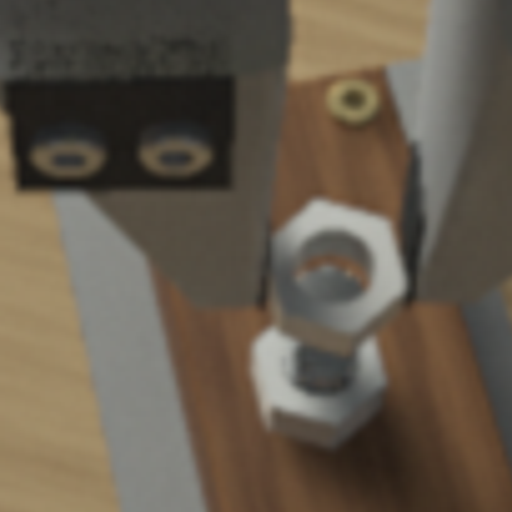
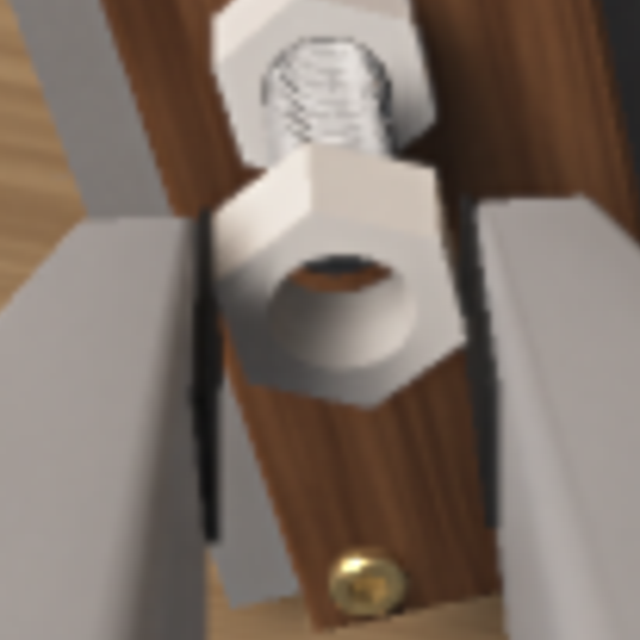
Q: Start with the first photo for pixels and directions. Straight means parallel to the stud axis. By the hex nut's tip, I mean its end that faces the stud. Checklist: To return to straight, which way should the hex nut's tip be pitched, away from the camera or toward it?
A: The tip should be pitched 5° toward the camera.
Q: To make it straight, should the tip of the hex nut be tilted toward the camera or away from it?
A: The tip should be tilted 5° toward the camera.
